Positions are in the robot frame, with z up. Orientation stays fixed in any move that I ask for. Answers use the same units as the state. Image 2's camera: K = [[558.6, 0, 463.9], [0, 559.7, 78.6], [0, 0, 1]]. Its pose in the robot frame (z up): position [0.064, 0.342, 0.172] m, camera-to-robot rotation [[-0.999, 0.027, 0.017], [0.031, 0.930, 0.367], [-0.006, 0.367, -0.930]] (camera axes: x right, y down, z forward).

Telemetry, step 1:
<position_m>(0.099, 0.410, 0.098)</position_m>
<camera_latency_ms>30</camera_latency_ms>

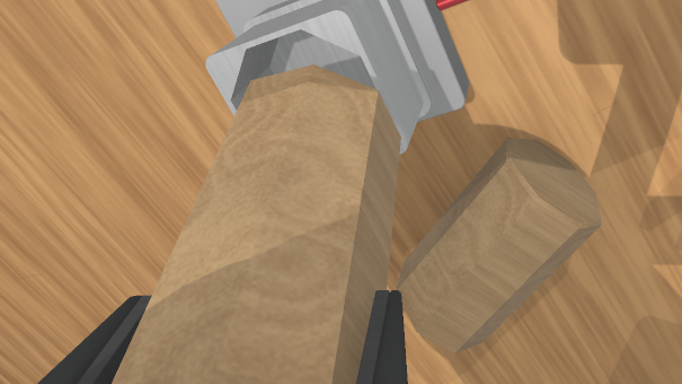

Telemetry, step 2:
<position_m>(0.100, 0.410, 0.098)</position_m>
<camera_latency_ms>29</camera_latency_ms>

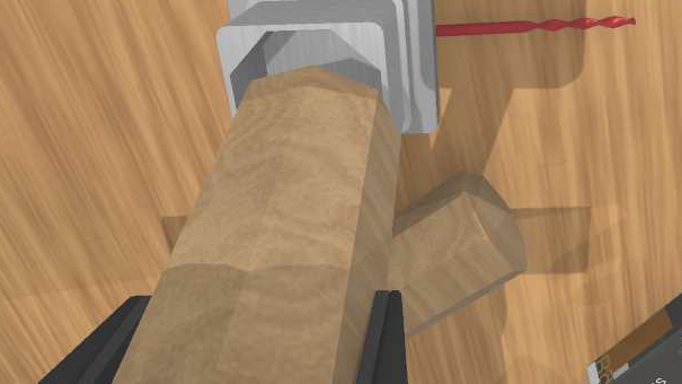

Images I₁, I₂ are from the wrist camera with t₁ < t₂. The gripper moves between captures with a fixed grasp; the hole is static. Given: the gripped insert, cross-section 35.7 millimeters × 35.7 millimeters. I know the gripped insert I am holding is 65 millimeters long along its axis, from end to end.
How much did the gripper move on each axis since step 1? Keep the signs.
(0.001, 0.000, 0.000)
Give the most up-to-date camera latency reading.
29 ms
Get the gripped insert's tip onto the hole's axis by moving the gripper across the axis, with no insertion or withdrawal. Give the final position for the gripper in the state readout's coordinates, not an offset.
(0.103, 0.406, 0.098)
